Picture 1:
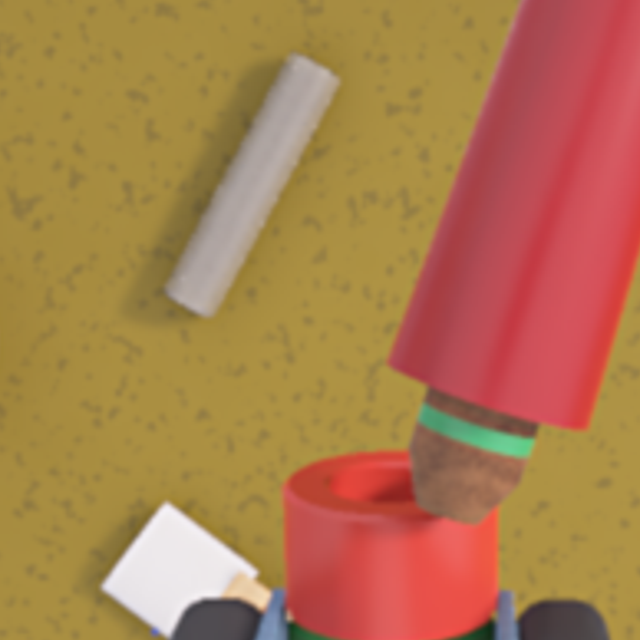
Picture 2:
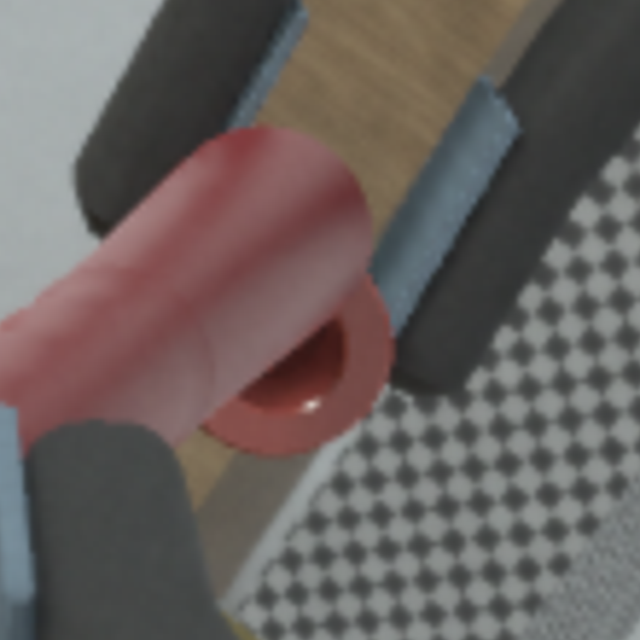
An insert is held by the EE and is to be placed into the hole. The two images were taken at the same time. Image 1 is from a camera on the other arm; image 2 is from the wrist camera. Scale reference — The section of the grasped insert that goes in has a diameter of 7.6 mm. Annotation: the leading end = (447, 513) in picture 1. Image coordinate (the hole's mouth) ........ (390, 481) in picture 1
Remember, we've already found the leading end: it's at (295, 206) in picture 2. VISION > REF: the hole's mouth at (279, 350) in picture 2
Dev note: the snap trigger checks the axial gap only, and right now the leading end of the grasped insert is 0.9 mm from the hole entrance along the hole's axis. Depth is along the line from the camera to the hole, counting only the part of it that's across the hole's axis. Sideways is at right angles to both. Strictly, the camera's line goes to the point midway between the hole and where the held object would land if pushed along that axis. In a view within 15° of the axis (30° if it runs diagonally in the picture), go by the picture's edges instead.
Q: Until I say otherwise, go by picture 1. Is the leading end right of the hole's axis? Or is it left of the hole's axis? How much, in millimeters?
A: right, 3.8 mm

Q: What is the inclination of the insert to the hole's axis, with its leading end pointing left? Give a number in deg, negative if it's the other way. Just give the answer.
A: 18

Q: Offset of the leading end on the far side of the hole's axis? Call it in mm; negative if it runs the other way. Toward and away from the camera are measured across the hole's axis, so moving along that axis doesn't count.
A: -9.3

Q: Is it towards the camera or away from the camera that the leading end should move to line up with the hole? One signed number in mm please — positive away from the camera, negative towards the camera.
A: 9.3

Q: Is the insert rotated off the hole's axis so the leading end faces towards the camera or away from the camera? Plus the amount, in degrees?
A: towards, 9 degrees

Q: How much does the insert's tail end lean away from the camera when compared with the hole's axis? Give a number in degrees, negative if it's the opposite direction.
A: 9
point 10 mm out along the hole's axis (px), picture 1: (389, 342)
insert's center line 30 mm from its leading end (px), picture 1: (599, 58)
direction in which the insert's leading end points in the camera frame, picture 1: [-0.31, 0.93, 0.19]
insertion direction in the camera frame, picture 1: [0.00, 0.94, 0.35]
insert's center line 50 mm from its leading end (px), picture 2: (72, 403)
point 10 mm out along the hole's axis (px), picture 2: (298, 391)
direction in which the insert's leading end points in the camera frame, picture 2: [0.35, -0.24, 0.91]
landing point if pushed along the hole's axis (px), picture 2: (294, 203)
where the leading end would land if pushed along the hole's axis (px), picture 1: (447, 526)

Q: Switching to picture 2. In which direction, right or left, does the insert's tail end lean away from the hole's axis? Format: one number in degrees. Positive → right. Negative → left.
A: -18

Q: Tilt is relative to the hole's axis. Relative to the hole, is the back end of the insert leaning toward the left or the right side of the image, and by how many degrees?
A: Toward the left side, 18 degrees
